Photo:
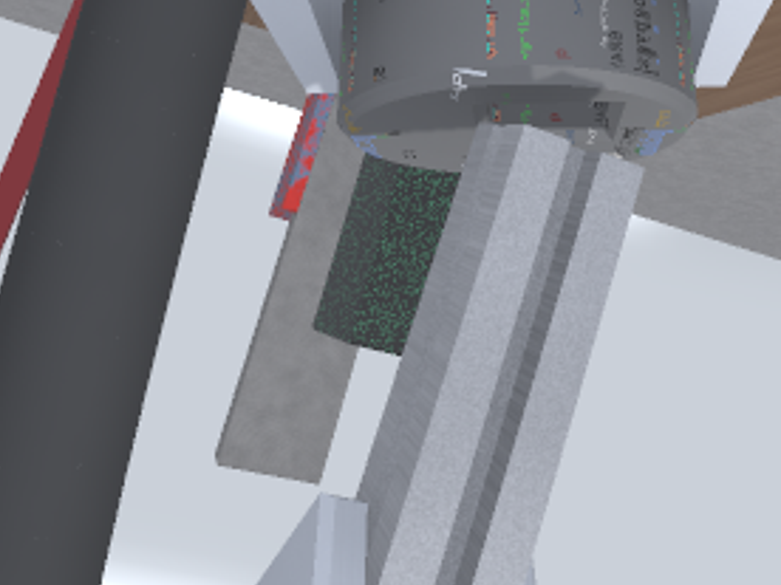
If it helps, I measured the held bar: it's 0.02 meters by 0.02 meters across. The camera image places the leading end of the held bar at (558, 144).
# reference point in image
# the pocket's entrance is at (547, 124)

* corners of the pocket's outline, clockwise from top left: (485, 107), (612, 105), (602, 138), (489, 140)
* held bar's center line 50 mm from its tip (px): (454, 479)
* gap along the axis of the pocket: 7.3 mm
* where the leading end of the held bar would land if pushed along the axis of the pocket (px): (556, 99)
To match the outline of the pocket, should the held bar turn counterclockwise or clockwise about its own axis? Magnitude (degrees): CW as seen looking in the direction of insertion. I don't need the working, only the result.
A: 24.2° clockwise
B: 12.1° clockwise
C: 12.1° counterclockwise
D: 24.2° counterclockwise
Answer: D
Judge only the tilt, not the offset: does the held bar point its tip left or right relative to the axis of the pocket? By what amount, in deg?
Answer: right, 18.9°
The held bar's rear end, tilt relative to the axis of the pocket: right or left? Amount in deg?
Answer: left, 18.9°
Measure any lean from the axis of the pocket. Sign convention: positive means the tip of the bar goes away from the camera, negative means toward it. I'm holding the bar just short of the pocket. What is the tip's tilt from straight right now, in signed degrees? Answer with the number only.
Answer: -8.4
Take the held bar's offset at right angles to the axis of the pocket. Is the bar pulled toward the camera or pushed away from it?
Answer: pulled
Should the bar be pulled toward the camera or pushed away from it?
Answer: pushed
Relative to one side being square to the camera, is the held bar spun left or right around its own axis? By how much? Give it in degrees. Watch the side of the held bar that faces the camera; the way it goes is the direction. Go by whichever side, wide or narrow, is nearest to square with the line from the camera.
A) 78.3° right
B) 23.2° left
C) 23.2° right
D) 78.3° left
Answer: C
